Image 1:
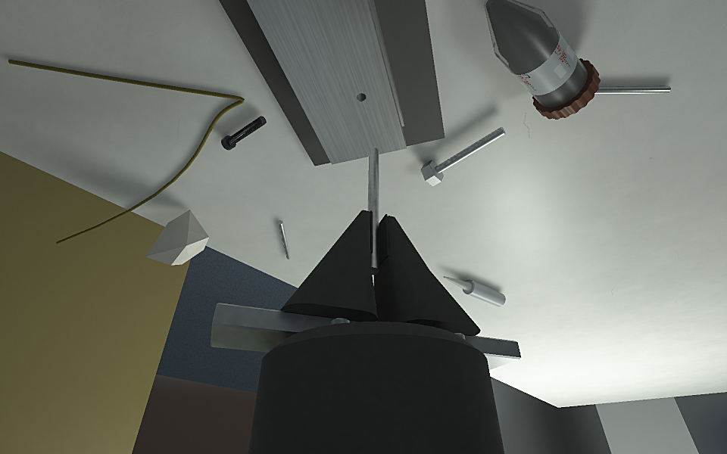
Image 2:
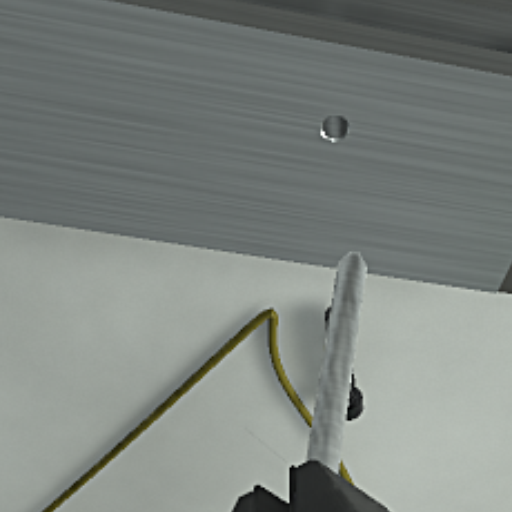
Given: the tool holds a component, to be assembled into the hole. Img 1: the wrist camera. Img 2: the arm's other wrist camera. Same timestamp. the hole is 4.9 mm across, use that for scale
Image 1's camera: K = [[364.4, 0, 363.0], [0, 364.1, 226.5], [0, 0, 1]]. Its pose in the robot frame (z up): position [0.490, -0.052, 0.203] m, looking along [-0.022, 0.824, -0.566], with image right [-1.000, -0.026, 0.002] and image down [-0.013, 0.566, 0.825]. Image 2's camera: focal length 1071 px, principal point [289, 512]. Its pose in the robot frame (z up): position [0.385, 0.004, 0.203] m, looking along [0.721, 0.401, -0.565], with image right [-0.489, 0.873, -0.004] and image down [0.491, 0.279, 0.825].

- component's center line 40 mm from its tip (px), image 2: [324, 449]
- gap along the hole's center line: 40.3 mm
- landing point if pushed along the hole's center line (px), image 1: [372, 95]
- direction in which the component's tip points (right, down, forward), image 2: [0.13, -0.80, 0.59]
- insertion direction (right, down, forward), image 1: [0.00, -0.82, 0.57]
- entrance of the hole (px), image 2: [335, 128]

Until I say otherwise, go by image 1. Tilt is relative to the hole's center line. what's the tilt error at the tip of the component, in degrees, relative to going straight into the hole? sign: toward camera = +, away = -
-8°

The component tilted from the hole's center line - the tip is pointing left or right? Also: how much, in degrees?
right, 2°

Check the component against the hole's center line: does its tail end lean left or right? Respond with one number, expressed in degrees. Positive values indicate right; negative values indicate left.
-2
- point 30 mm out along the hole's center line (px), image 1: [361, 135]

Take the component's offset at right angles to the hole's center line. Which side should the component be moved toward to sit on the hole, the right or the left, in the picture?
left

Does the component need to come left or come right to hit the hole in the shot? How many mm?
Left, 6.1 mm
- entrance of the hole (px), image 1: [361, 97]

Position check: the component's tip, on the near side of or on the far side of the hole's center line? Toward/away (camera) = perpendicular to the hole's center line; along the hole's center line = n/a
near side

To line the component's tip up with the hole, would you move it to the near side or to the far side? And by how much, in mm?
far side, 0.9 mm
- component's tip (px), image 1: [374, 148]
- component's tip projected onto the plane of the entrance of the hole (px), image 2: [347, 100]
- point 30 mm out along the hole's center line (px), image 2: [338, 240]
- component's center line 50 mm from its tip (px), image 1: [373, 226]
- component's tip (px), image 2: [353, 256]

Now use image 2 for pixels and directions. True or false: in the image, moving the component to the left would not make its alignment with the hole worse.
True
